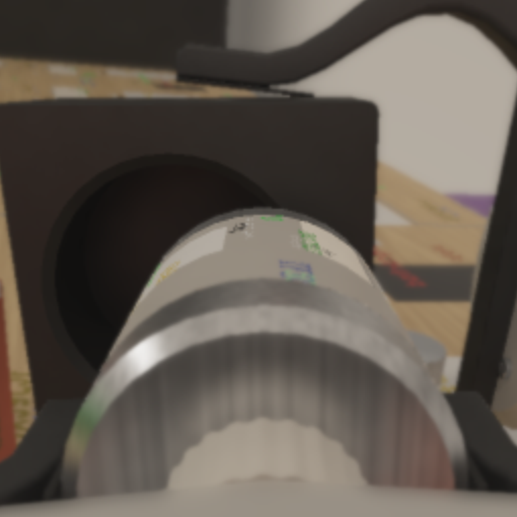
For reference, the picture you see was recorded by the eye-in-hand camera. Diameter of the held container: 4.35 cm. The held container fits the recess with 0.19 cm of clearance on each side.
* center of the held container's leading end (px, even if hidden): [263, 329]
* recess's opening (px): [177, 295]
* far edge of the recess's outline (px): [154, 406]
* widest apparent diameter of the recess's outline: 253 px
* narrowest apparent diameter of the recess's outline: 238 px
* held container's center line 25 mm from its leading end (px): [264, 377]
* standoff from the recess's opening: 9.9 mm
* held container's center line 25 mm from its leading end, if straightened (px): [261, 377]
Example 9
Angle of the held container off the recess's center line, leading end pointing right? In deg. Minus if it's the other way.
-1
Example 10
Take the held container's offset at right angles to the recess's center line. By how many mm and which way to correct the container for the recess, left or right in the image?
16.9 mm left
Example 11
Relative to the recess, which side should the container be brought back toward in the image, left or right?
Left
